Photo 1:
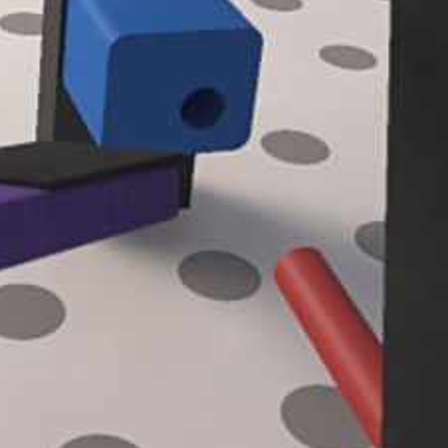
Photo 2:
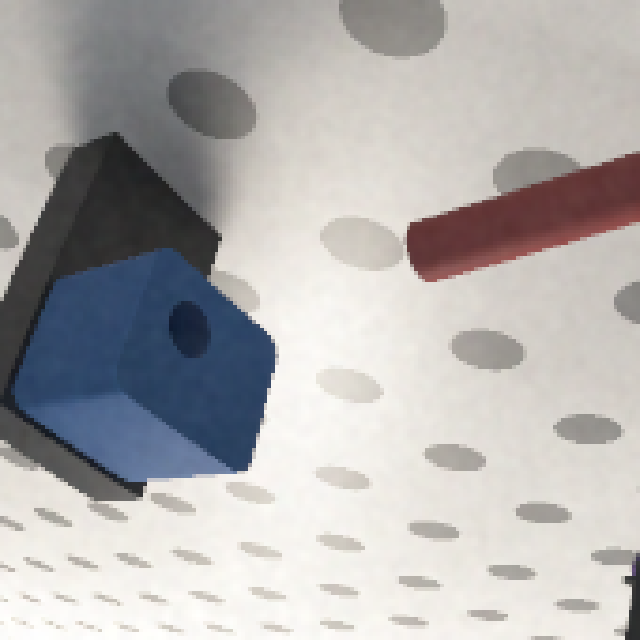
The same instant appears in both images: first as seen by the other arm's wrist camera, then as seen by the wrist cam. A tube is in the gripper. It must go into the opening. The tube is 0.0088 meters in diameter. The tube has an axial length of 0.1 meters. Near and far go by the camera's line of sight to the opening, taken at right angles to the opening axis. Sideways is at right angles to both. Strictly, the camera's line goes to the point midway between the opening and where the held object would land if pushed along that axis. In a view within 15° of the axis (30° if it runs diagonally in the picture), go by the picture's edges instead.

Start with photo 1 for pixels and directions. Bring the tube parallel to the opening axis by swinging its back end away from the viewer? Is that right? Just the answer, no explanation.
No

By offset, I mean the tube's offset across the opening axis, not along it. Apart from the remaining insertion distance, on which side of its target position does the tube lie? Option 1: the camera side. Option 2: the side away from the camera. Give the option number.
2

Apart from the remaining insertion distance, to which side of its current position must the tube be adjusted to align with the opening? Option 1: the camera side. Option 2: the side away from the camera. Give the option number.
1
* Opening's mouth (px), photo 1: (202, 108)
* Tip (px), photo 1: (298, 268)
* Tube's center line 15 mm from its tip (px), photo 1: (339, 333)
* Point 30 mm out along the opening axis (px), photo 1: (264, 191)
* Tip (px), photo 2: (422, 252)
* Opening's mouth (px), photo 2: (190, 329)
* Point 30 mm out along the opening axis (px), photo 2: (330, 299)
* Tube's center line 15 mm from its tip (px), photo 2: (516, 224)
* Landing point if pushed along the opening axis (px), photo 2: (198, 305)
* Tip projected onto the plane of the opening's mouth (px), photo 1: (199, 130)

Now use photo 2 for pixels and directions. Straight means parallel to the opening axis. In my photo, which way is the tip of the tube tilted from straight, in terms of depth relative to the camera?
Toward the camera

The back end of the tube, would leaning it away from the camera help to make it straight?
No

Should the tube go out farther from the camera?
No

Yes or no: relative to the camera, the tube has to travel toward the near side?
Yes
